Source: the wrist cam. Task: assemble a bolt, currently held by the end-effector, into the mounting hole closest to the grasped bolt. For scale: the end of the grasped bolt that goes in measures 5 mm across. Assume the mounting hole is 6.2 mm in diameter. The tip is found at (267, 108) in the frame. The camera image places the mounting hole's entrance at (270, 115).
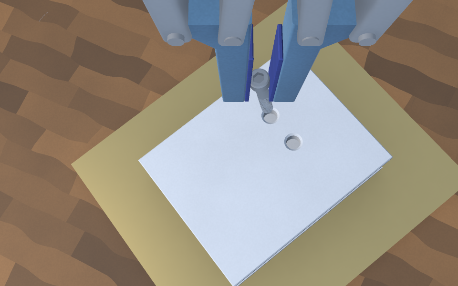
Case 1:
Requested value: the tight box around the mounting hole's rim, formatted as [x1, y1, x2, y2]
[263, 108, 277, 122]
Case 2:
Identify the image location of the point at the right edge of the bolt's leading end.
(273, 107)
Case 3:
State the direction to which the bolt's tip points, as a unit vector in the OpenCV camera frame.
[0.17, 0.27, 0.95]
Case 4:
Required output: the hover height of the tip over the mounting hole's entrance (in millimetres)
8 mm
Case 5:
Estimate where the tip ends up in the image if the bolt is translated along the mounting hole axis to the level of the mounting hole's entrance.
(267, 113)
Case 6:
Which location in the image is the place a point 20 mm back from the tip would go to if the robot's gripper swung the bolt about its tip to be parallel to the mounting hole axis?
(267, 90)
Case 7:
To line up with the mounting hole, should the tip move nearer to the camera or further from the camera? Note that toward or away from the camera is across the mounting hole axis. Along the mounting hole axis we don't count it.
Nearer
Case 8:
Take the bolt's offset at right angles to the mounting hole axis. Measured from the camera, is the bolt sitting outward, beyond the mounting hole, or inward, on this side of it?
Outward
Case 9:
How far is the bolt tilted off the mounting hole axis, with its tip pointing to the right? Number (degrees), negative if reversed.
5
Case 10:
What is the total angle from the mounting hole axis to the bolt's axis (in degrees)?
5 degrees
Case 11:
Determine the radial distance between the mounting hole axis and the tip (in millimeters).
2 mm
